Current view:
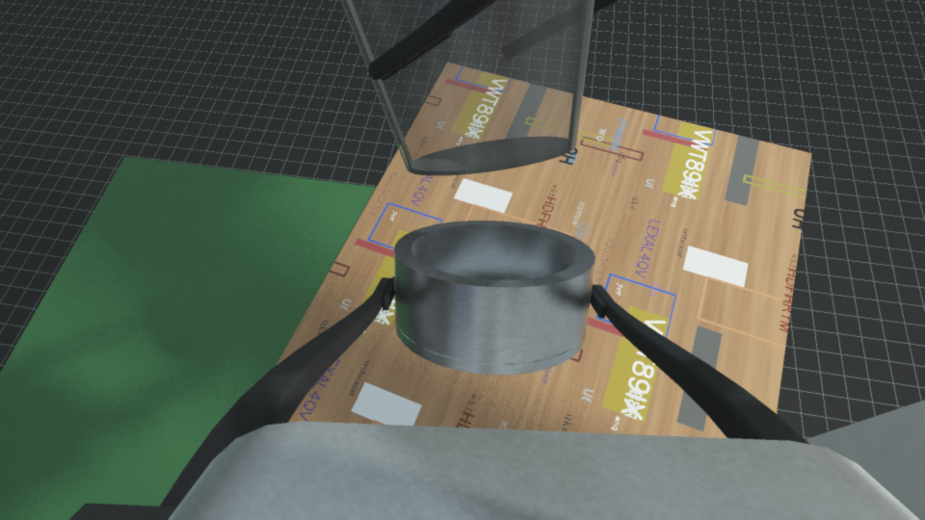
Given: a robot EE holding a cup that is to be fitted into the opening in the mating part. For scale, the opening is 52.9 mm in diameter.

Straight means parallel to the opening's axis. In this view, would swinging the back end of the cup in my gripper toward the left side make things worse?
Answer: Yes
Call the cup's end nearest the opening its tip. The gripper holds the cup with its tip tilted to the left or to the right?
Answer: The tip is tilted to the right.
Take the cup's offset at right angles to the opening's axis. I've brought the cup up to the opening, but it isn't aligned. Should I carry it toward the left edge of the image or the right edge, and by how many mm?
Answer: The right edge, 2.5 mm
